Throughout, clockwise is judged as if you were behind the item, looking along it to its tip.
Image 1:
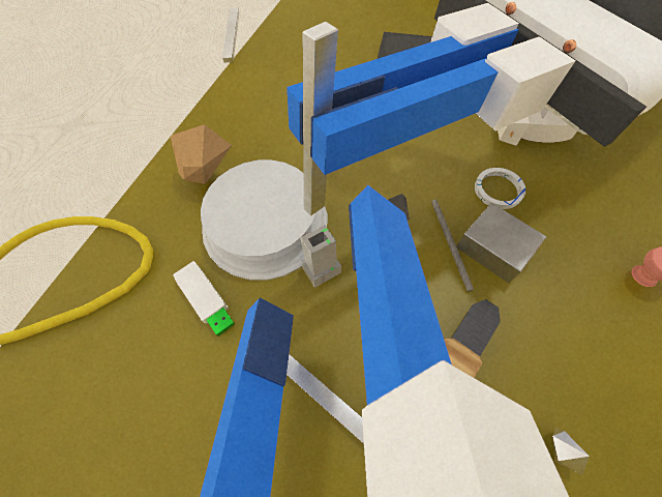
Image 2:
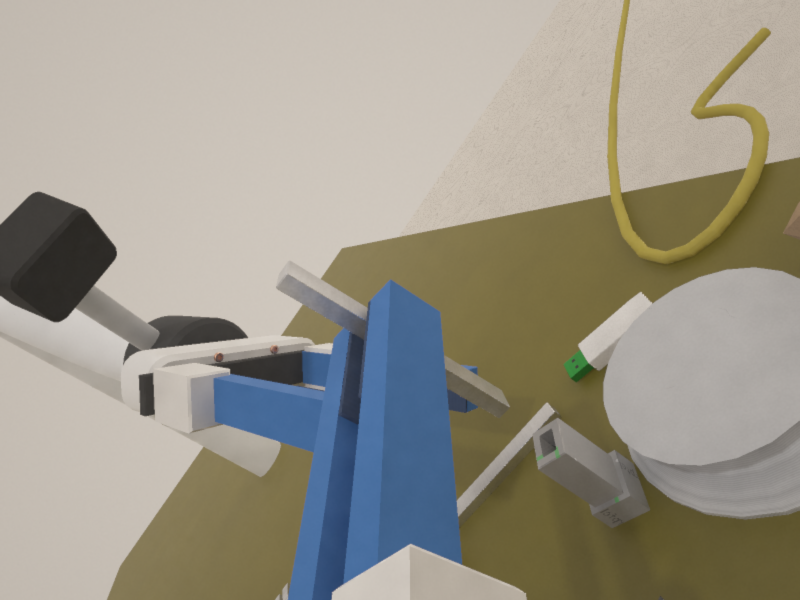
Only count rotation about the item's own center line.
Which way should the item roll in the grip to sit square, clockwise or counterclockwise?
Clockwise
